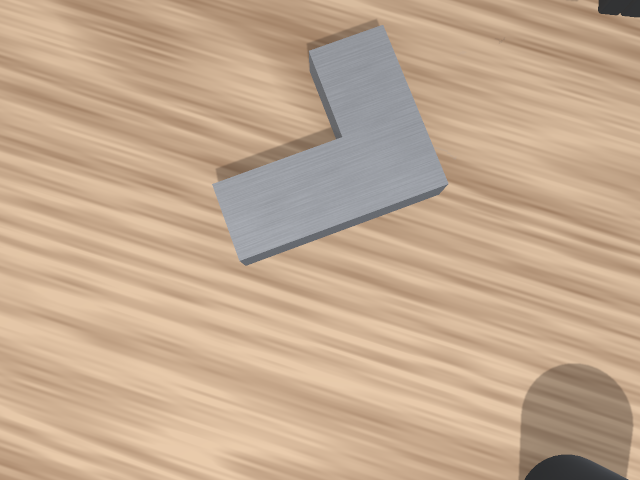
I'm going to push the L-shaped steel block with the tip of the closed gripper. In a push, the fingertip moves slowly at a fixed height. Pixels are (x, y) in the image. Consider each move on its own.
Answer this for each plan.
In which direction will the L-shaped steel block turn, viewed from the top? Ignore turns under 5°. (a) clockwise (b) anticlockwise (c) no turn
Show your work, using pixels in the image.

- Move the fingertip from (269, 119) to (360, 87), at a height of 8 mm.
Center of mass: (339, 158)
Looking along the push, its line passes 24 mm left of the center of mass.
Pushing on the left turns it clockwise.
Answer: a

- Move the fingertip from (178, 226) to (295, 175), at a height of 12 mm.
Center of mass: (339, 158)
The line of the push goes through the center of mass.
That leaves almost no lever to turn it.
Answer: c

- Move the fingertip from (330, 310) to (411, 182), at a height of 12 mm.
Center of mass: (339, 158)
Looking along the push, its line passes 28 mm right of the center of mass.
Pushing on the right turns it counterclockwise.
Answer: b

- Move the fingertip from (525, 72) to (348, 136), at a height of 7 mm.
Center of mass: (339, 158)
Looking along the push, its line passes 8 mm right of the center of mass.
Pushing on the right turns it counterclockwise.
Answer: b

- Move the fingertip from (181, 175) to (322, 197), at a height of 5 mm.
Center of mass: (339, 158)
Looking along the push, its line passes 15 mm right of the center of mass.
Pushing on the right turns it counterclockwise.
Answer: b

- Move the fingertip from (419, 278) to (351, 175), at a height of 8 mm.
Center of mass: (339, 158)
The line of the push goes through the center of mass.
That leaves almost no lever to turn it.
Answer: c

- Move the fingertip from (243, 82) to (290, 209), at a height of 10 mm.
Center of mass: (339, 158)
Looking along the push, its line passes 24 mm right of the center of mass.
Pushing on the right turns it counterclockwise.
Answer: b

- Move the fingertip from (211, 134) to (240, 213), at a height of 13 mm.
Center of mass: (339, 158)
Looking along the push, its line passes 42 mm right of the center of mass.
Pushing on the right turns it counterclockwise.
Answer: b
